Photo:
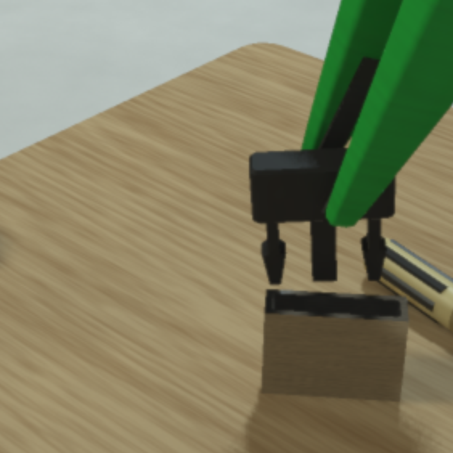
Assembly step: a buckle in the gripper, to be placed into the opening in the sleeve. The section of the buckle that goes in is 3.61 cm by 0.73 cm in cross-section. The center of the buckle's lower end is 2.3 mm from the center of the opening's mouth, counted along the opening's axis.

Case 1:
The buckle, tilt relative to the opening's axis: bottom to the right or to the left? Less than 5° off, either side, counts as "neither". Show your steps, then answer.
Bottom at (324, 274)
30 mm back along its center line: (322, 195)
If it were straight, that would be at (329, 187)
The difference has a component of 6.6 px to the left
At about 3.57 px/mm, that's 6.6 / 3.57 = 1.8 mm
Its rear end leans asin(1.8 / 30) = 3° that way, so its bottom points to the right
=> neither
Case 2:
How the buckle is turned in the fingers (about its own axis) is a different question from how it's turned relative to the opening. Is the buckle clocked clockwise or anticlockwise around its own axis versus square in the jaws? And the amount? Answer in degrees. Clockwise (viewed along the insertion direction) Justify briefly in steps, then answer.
Across its bottom, its midline runs from (269, 276) to (379, 272)
Square in the fingers, that would run from (272, 288) to (375, 260)
So it's rolled about 18° clockwise
=> clockwise, 18°
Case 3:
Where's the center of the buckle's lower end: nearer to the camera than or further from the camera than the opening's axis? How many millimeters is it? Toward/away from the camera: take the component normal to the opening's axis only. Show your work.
Bottom at (324, 274), opening at (336, 305)
Gap along the axis ≈ 2.3 mm
Pushed straight in, it lands at (323, 280)
Its miss has a component of 23.1 px further from the camera
Scale that way ≈ 2.0 px/mm
Offset = 23.1 / 2.0 = 11.6 mm
=> further, 11.6 mm
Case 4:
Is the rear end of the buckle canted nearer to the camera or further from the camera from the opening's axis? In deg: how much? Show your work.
If it were straight, the buckle would be seen about 55° from end-on
It's seen about 47° from end-on
Its rear end leans 55 - 47 = 8° nearer to the camera, so its bottom points further from the camera
=> nearer, 8°
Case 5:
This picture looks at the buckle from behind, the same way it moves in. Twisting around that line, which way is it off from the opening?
Counterclockwise.
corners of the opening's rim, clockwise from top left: (272, 293), (400, 300), (401, 317), (271, 309)
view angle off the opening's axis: 54°
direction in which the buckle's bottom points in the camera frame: [0.08, 0.79, 0.61]
